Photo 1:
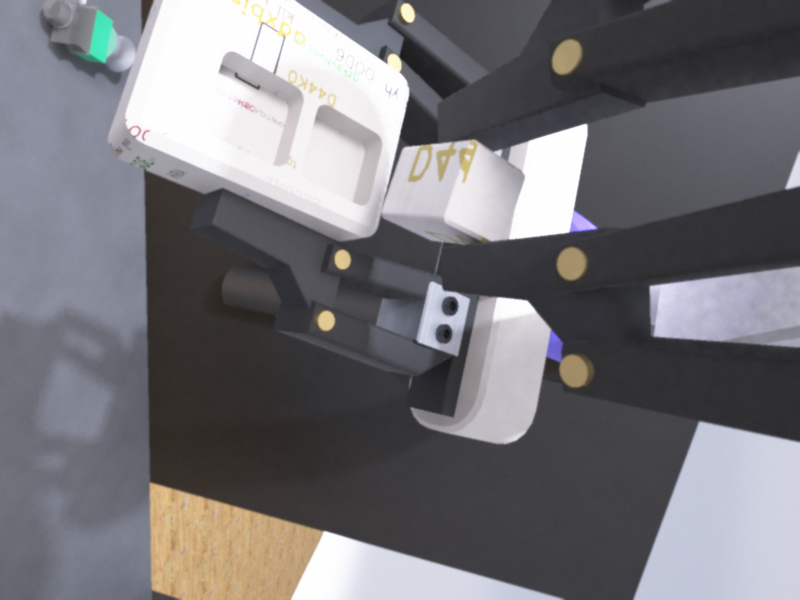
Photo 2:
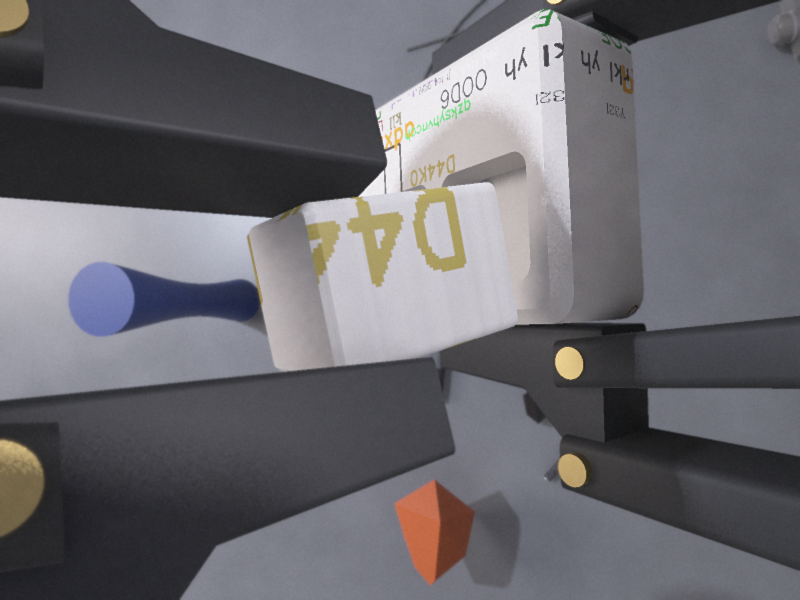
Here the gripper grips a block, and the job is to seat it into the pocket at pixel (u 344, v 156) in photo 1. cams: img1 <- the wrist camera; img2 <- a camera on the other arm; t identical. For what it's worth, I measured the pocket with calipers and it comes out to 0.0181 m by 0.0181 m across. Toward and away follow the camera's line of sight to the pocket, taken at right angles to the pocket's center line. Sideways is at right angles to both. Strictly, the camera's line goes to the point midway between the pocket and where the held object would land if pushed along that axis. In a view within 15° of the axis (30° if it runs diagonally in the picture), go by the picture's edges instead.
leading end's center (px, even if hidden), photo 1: (418, 195)
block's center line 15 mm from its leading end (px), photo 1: (464, 196)
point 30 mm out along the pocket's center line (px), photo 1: (433, 120)
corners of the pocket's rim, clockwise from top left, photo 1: (319, 99), (384, 137), (367, 209), (299, 177)
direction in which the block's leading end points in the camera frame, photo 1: [-0.55, -0.17, 0.81]
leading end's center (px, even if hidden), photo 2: (462, 260)
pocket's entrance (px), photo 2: (481, 224)
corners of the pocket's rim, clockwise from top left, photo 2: (440, 177), (525, 147), (531, 280), (444, 288)
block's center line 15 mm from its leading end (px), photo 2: (351, 285)
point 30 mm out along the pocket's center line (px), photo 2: (293, 208)
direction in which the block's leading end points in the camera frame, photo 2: [0.80, -0.20, 0.56]
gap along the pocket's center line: 14.5 mm
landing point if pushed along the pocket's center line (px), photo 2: (546, 263)
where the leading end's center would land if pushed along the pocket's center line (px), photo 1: (378, 205)
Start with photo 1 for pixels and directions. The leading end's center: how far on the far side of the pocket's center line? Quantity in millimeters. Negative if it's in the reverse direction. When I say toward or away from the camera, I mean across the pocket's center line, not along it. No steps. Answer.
5.0
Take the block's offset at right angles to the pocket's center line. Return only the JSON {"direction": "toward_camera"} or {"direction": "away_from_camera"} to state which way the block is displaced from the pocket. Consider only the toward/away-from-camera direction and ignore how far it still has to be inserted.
{"direction": "away_from_camera"}
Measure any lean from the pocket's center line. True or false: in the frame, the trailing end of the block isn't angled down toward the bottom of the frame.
False
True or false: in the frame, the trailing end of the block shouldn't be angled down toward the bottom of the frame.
True
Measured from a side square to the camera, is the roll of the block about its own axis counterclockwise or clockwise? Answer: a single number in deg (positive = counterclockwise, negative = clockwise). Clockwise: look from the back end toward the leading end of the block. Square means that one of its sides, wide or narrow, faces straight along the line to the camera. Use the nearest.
-22
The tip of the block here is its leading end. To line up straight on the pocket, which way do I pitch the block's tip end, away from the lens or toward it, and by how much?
Toward the lens, 7°
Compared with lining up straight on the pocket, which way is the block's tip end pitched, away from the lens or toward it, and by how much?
Away from the lens, 7°
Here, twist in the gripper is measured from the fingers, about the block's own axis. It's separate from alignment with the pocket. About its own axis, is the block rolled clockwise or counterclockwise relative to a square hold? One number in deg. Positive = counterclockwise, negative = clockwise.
-18
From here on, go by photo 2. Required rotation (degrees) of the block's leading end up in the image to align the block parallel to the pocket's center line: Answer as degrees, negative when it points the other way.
-11
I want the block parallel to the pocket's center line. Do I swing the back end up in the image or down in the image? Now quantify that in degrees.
11° up
